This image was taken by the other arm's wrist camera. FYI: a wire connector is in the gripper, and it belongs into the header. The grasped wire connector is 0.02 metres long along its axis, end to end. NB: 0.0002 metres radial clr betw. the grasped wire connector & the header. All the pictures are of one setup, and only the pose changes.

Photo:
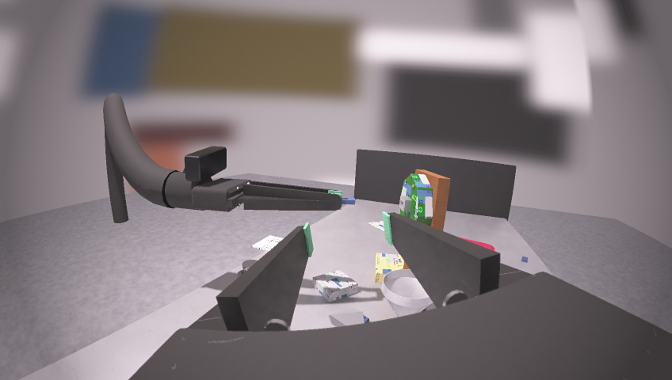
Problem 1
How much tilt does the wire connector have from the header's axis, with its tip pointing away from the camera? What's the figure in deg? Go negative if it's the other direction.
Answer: 0
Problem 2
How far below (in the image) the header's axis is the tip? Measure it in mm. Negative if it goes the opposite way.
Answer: 0.0
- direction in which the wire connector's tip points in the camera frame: [1.00, 0.05, 0.02]

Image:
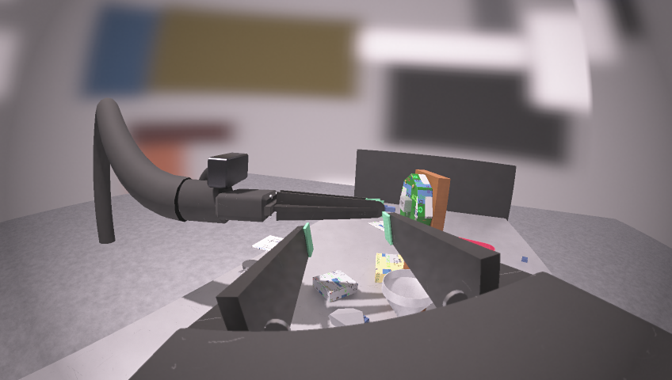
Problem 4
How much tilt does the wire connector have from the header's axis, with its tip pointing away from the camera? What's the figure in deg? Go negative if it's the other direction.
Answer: -8
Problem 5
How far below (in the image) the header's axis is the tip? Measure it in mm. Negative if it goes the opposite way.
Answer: +7.0
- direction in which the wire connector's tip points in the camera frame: [0.99, 0.08, -0.13]

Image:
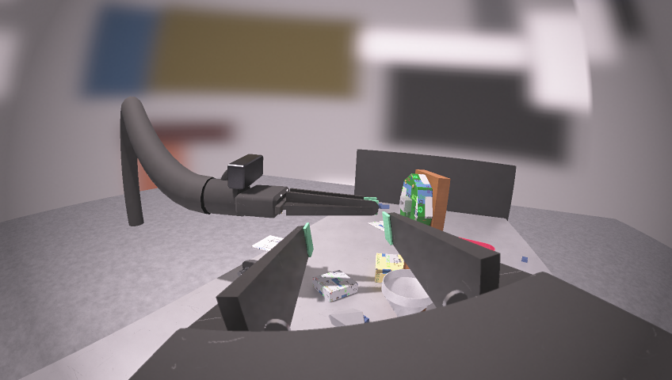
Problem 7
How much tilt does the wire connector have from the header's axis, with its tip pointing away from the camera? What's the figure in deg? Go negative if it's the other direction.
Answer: 0
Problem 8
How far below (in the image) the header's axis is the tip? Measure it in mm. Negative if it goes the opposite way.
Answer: +4.9
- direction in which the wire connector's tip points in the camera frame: [1.00, 0.05, 0.02]

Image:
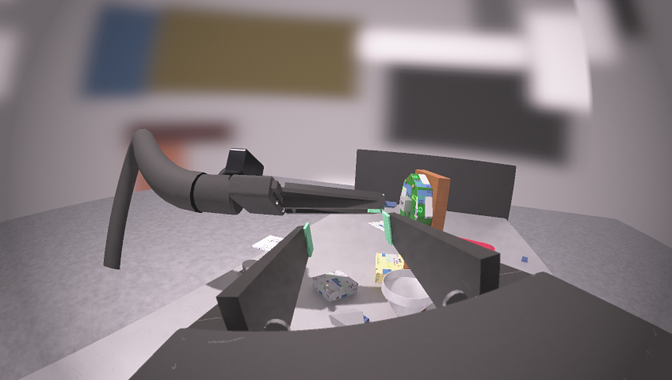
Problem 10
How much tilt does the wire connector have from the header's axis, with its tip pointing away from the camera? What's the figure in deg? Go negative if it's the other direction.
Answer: -1
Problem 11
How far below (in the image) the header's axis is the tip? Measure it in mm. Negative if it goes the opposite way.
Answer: +2.3
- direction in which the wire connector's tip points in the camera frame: [1.00, 0.09, 0.00]

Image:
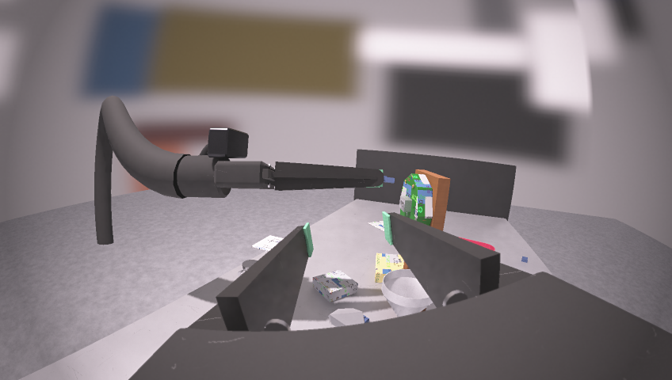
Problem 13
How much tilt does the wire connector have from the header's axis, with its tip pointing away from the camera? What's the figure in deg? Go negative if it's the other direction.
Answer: -9
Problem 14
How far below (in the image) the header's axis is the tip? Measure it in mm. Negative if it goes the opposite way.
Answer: -25.5
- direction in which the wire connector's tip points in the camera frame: [0.98, 0.12, -0.13]

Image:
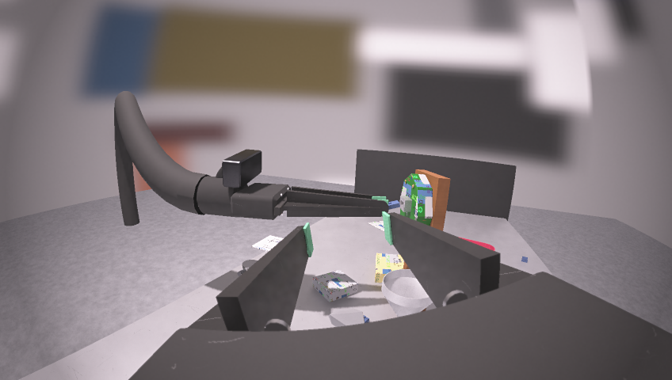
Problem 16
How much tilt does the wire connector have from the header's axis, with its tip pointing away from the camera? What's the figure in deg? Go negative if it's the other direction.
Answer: -4
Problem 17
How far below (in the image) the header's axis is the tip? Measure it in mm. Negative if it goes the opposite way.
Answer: 0.0
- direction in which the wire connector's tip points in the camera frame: [0.97, -0.23, -0.04]
